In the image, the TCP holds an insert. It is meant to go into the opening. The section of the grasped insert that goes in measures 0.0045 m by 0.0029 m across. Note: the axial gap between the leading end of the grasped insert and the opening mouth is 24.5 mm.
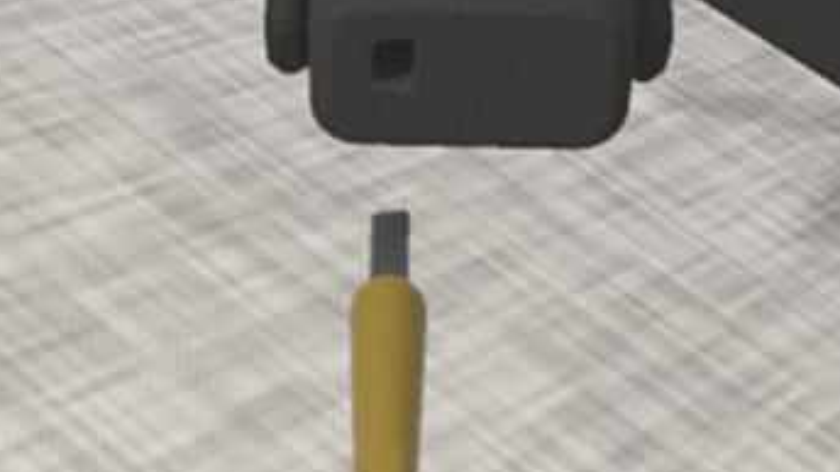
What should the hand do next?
It's lined up and straight, so push it straight in.
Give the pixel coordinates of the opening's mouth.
[393, 64]
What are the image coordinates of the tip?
[390, 231]
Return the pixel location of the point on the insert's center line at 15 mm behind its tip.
[387, 356]
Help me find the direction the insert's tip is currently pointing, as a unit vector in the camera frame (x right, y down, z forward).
[-0.01, -0.66, 0.75]
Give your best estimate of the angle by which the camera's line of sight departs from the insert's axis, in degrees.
36
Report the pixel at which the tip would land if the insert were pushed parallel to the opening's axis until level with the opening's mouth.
[392, 63]
